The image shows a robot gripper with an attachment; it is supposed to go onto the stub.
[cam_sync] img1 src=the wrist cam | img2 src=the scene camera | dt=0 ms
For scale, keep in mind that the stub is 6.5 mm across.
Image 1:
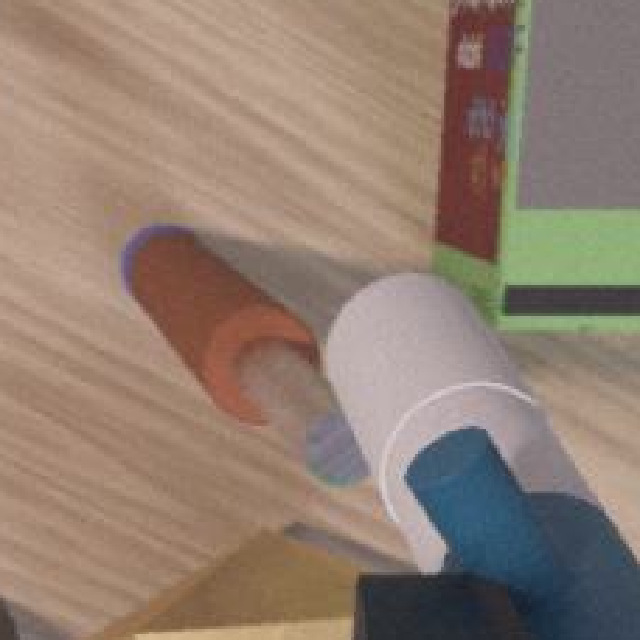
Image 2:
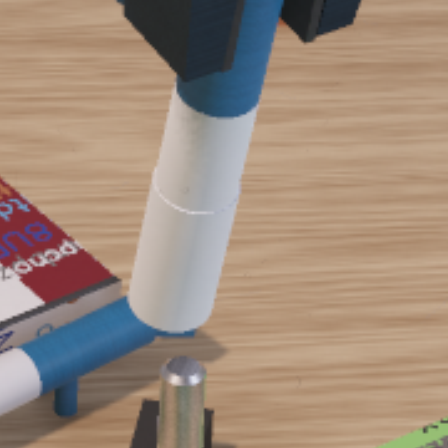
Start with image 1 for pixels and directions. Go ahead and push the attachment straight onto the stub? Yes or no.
No. Tilt the attachment's tail end 12° toward the top of the picture, pivoting on its leading end. Move the attachment 3.4 mm left and 8.5 mm toward the bottom of the picture. Then guide it straight on.
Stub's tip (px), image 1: (344, 448)
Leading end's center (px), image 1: (404, 349)
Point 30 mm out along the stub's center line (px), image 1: (421, 524)
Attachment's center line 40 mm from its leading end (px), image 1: (523, 563)
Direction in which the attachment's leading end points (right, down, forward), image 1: [-0.01, -0.48, 0.88]
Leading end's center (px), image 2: (169, 302)
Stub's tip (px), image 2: (183, 366)
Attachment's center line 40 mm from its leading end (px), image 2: (214, 101)
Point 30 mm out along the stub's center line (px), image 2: (191, 194)
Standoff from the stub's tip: 4.7 mm
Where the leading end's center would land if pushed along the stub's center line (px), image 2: (168, 327)
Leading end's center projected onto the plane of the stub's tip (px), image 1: (392, 341)
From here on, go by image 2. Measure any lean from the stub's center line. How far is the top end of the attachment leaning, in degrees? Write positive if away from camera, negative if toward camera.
-9°
